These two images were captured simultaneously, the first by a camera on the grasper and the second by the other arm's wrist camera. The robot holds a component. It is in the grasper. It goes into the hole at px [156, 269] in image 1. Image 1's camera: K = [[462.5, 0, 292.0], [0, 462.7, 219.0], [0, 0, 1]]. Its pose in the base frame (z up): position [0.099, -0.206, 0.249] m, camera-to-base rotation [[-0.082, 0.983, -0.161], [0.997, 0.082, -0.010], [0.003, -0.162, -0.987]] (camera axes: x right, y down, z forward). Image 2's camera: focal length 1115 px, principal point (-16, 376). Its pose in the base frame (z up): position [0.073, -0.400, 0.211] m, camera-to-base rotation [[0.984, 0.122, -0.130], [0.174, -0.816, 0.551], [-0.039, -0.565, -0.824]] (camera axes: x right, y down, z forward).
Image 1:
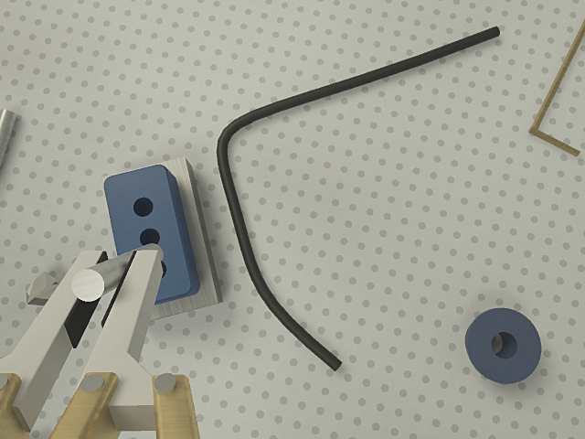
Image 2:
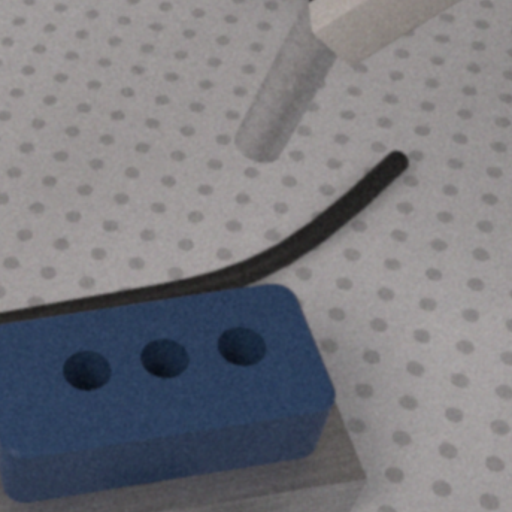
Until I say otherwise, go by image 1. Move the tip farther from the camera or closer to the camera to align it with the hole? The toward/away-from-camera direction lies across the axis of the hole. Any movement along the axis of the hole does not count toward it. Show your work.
Image 1: tip at (152, 254), hole at (156, 269)
Image 2: tip at (257, 144), hole at (241, 346)
Let g be the gap along the axis, d the offset away from image 1's camera, and s the offset downward in image 1
s ≈ -5.6 mm
In image 1 it looks 2.7 mm out along the axis: 0.28 g + 0.96 d + 0.04 s = 2.7
In image 2 it looks 33.1 mm out along the axis: 0.6 g - 0.8 d = 33.1
Solving: g = 42.6 mm, d = -9.4 mm
So: farther

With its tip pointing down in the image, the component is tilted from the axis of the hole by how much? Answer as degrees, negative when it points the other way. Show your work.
Tip at (152, 254)
50 mm back along its center line: (94, 282)
If it were straight, that would be at (96, 238)
The difference has a component of 43.3 px down in the image
At about 3.88 px/mm, that's 43.3 / 3.88 = 11.2 mm
Its tail end leans asin(11.2 / 50) = 13° that way, so its tip points up in the image
So: -13

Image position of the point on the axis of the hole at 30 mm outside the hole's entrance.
(134, 265)

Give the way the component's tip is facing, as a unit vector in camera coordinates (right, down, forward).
[0.00, -0.07, 1.00]

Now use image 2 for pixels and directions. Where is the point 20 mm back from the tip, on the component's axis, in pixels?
(309, 51)

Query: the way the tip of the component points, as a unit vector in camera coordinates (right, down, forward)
[-0.19, 0.54, 0.82]

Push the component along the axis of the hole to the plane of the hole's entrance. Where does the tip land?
(222, 302)

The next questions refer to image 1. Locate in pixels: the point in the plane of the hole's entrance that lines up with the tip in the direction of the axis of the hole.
(179, 262)
